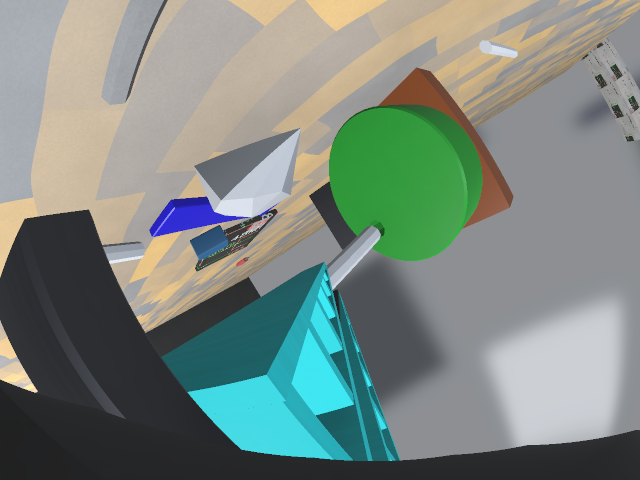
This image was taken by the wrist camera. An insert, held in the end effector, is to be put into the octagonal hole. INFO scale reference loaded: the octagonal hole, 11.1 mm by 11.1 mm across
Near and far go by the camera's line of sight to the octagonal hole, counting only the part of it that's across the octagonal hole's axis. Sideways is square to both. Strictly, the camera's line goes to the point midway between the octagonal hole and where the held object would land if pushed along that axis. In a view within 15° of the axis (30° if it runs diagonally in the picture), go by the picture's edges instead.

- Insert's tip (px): (373, 233)
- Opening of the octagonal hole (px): (377, 228)
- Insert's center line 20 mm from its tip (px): (354, 252)
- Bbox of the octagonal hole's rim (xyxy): [369, 220, 384, 237]
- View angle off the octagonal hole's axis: 44°
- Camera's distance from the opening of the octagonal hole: 15.9 cm
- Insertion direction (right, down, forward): [0.71, -0.42, 0.57]
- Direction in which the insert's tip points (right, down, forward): [0.63, -0.54, 0.57]
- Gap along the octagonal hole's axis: 9.4 mm
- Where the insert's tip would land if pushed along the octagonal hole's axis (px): (381, 226)
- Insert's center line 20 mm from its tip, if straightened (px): (351, 248)

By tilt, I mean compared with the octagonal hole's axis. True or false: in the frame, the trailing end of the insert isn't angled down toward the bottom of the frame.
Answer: False

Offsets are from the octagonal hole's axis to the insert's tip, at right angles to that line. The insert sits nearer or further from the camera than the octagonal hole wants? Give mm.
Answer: Nearer, 4.5 mm.

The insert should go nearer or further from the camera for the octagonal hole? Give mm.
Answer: Further, 4.5 mm.
